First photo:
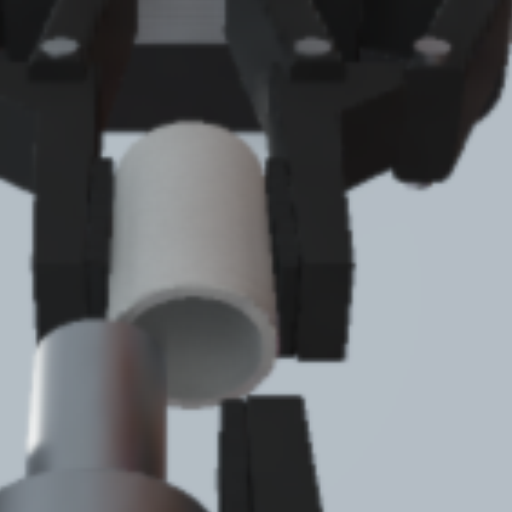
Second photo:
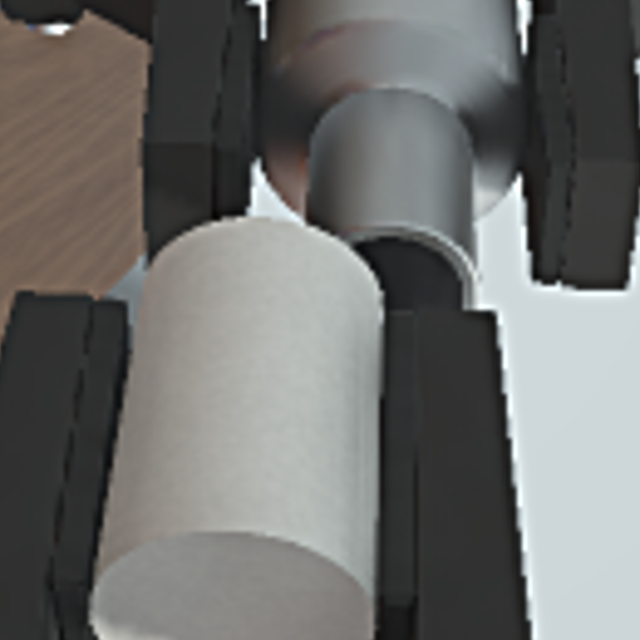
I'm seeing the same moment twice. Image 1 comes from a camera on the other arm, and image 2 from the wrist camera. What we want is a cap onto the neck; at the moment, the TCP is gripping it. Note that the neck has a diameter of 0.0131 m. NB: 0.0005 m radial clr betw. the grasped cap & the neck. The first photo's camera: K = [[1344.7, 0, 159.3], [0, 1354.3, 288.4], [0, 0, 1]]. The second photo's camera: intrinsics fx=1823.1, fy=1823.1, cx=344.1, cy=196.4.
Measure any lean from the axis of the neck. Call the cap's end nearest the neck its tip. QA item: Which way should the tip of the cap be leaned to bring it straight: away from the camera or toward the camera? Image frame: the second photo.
The tip should be leaned 6° away from the camera.
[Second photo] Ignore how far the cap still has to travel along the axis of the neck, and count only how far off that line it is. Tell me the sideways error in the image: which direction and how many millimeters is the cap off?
Left, 9.1 mm
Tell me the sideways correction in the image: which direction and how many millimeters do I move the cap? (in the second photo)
Right, 9.1 mm
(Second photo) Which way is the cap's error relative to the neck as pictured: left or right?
Left
